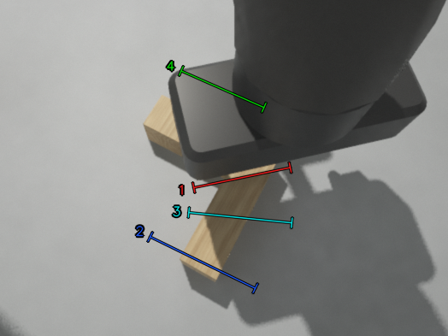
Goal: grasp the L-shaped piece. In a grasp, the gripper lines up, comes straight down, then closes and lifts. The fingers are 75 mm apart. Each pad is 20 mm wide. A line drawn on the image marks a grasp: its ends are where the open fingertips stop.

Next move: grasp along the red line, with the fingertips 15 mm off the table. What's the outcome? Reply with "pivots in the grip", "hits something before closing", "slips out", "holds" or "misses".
holds
